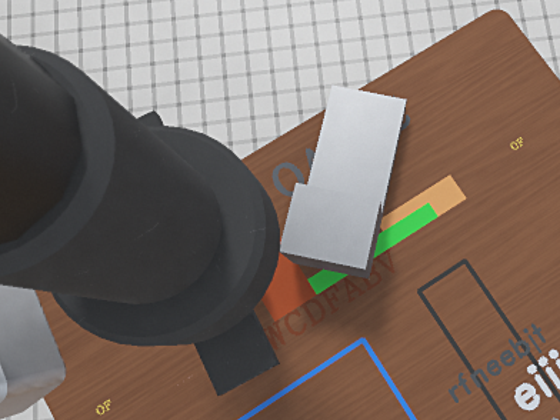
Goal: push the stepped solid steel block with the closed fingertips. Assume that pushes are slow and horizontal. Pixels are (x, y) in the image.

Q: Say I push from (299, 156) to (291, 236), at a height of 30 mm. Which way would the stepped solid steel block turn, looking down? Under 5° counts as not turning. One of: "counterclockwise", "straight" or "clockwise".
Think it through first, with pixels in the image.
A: In the image, it goes mostly down.
The center of mass is at (343, 199). Projected to the push's height, it's at (341, 192).
The push's line passes left of the center of mass.
Pushing down, left of the center of mass, turns it counterclockwise.
Answer: counterclockwise
